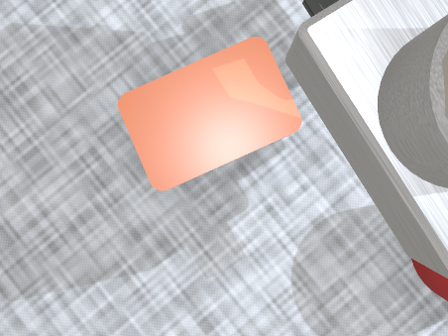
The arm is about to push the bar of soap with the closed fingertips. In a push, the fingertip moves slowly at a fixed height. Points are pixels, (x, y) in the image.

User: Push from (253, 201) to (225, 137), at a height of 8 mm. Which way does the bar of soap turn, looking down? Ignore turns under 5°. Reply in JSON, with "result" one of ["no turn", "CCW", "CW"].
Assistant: {"result": "no turn"}
